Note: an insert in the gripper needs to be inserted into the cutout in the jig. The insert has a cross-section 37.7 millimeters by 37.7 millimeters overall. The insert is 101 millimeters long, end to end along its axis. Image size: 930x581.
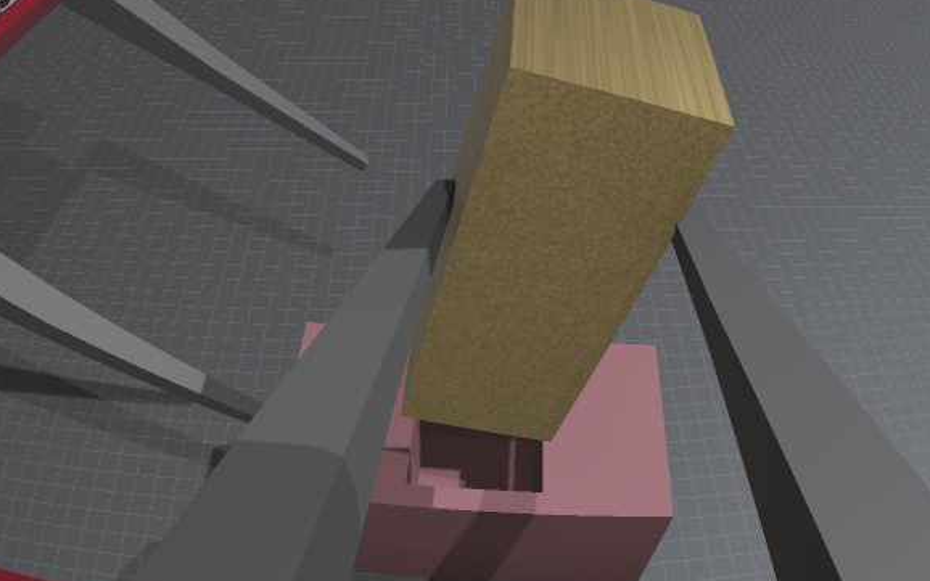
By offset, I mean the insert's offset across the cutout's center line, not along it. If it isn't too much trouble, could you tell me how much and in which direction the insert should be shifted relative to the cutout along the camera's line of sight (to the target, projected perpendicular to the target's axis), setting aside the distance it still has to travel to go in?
9.5 mm away from the camera
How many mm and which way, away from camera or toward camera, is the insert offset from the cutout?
9.5 mm toward the camera.
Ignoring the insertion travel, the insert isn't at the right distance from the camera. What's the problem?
It's too close to the camera.
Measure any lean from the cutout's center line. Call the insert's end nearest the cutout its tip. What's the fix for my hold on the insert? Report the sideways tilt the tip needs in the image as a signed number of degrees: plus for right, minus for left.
12°
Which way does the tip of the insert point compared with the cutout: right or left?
Left
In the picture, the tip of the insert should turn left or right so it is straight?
right
